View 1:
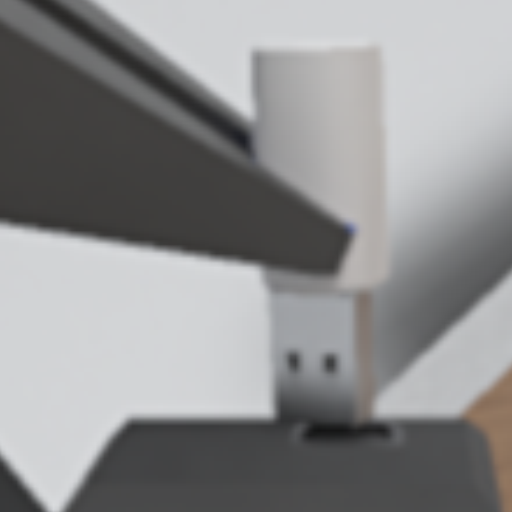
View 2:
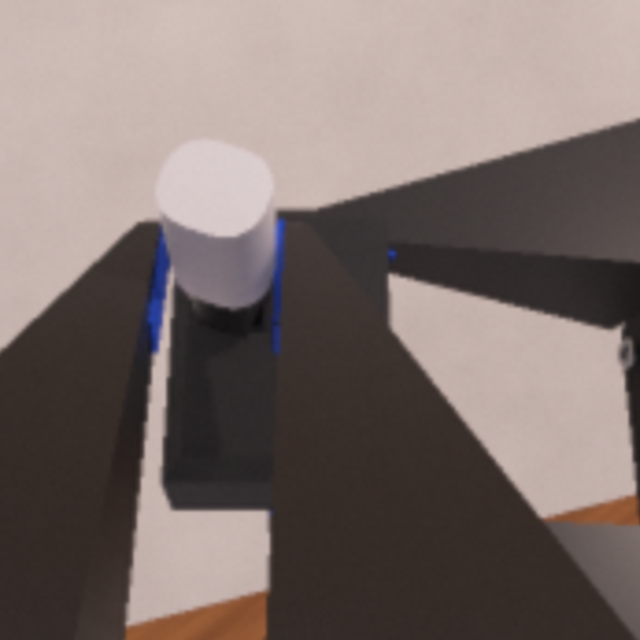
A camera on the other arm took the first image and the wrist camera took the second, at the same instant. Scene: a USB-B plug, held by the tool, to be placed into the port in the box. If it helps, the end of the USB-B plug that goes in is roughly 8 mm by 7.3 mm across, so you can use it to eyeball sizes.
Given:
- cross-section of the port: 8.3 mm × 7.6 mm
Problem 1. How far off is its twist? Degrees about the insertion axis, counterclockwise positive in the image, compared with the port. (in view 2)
-20

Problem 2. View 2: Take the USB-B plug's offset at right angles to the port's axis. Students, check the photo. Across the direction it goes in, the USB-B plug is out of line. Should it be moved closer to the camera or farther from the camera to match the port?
Farther

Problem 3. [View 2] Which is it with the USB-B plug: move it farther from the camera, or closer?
Move it farther from the camera, 1 mm.

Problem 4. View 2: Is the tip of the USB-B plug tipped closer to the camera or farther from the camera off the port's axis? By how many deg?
farther, 1 deg
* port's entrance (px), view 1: [347, 430]
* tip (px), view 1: [330, 414]
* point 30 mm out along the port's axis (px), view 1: [344, 91]
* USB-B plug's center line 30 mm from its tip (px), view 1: [317, 73]
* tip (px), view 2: [230, 302]
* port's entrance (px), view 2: [232, 295]
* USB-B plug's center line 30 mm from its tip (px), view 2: [215, 197]
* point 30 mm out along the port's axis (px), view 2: [215, 184]
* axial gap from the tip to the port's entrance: 1 mm
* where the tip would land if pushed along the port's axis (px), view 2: [231, 306]
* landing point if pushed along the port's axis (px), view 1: [330, 430]
